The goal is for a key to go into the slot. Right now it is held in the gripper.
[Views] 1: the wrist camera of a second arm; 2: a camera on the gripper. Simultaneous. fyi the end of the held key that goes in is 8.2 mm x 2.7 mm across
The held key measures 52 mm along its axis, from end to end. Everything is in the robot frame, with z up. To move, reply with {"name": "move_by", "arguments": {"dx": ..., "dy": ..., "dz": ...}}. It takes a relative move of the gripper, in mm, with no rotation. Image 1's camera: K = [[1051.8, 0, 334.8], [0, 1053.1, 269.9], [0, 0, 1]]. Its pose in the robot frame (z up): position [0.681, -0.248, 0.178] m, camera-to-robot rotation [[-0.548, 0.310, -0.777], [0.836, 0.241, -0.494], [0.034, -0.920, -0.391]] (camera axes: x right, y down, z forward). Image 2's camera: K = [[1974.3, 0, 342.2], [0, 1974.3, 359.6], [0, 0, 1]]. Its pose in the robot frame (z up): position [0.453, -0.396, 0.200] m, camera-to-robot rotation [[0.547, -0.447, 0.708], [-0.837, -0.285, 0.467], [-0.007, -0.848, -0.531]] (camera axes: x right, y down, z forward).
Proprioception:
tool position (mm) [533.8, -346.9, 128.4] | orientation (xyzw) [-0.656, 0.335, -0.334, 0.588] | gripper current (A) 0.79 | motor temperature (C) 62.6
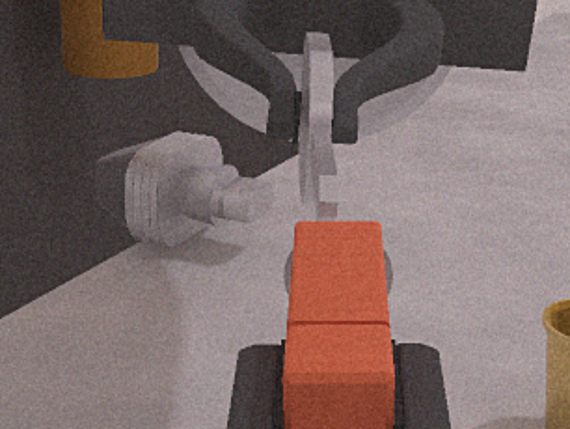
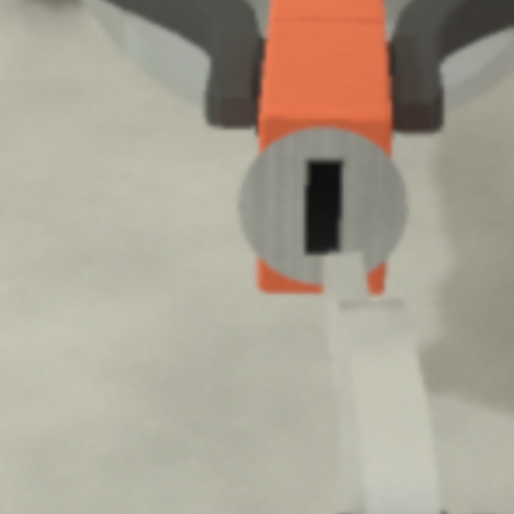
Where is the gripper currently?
[533.8, -346.9, 128.4]
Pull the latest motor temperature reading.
62.6 C
